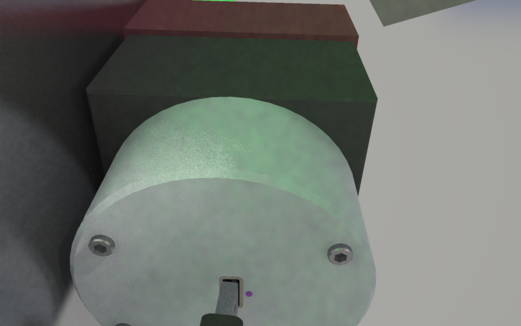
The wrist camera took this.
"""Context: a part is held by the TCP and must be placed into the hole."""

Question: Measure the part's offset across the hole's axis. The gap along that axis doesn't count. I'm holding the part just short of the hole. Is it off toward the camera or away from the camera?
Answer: It's off toward the camera.
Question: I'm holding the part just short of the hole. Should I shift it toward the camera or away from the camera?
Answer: I should shift it away from the camera.
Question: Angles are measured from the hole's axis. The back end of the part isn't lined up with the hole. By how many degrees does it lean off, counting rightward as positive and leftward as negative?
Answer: -4°
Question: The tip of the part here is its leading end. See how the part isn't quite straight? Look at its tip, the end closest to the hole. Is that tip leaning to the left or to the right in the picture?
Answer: Right
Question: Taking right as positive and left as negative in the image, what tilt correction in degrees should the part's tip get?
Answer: -4°
